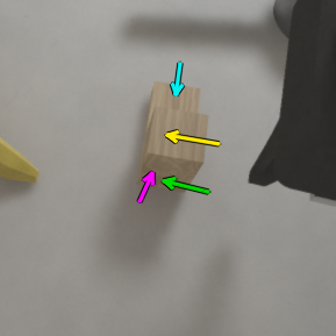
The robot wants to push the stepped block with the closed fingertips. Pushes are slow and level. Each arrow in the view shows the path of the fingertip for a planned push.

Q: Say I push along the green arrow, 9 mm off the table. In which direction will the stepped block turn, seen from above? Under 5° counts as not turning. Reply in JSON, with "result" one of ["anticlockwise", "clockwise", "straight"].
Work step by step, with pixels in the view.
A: The push goes from (208, 191) to (164, 181).
In the view, it goes mostly left.
The center of mass is at (171, 140). Projected to the push's height, it's at (167, 148).
The push's line passes below the center of mass.
Pushing left, below the center of mass, turns it clockwise.
Answer: {"result": "clockwise"}
